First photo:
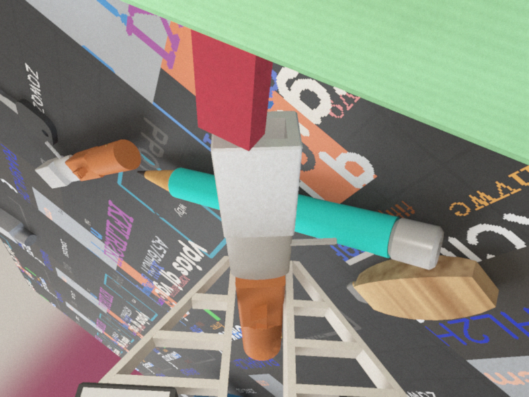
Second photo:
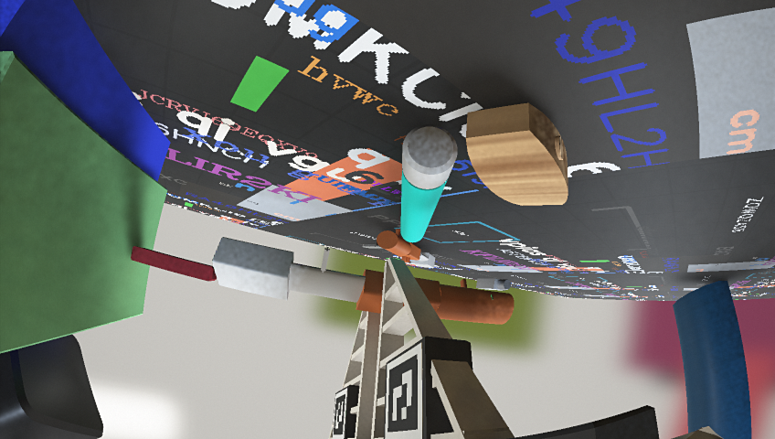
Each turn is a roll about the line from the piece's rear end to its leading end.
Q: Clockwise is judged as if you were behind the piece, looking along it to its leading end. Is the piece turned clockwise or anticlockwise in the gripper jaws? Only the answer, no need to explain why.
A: clockwise

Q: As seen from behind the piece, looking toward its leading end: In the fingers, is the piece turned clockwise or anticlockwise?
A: clockwise

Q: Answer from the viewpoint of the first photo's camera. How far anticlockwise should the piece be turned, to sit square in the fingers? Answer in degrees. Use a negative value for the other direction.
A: -3.6
